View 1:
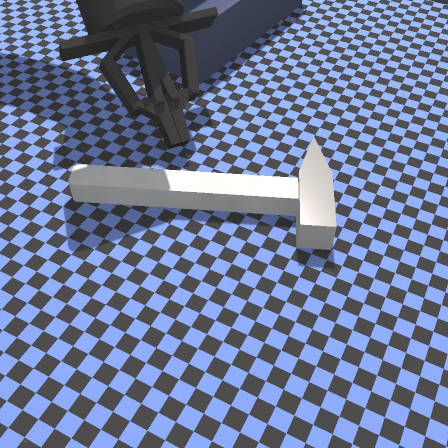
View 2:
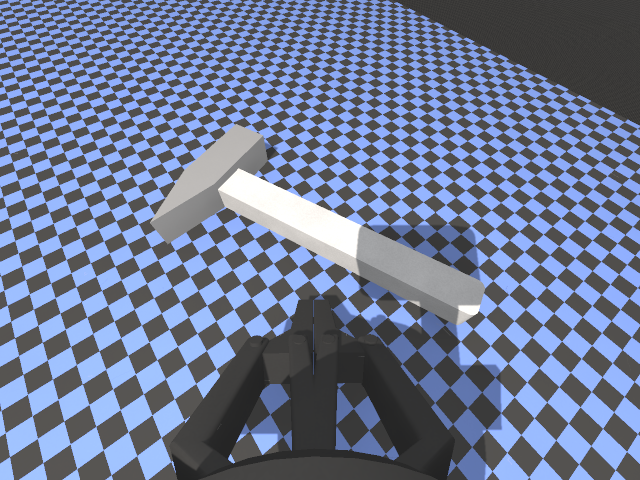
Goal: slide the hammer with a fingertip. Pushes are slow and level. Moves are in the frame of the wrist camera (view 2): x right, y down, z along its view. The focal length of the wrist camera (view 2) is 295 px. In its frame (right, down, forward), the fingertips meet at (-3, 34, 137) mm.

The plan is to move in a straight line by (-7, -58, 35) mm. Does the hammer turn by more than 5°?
Yes

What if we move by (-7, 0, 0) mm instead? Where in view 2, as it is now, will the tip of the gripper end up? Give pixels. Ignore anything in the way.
(299, 312)
